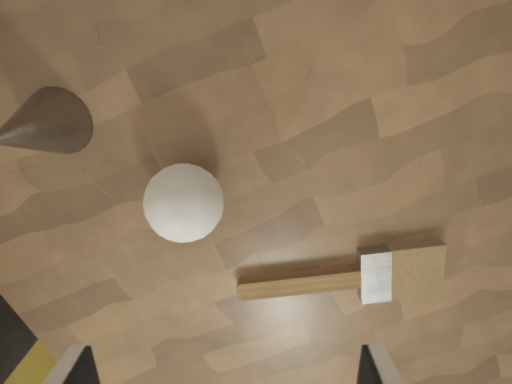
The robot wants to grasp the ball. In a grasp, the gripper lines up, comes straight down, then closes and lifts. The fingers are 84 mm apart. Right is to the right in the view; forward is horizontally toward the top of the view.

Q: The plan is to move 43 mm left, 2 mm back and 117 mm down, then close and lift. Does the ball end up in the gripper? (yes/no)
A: no

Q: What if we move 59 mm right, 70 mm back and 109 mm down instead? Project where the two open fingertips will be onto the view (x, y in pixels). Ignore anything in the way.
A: (267, 308) and (386, 308)

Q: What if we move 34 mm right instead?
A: (203, 368) and (465, 367)

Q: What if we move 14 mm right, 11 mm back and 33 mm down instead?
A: (168, 322) and (365, 321)

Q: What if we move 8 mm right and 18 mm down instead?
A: (139, 326) and (364, 325)

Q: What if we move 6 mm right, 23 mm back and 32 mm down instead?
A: (153, 344) and (344, 343)
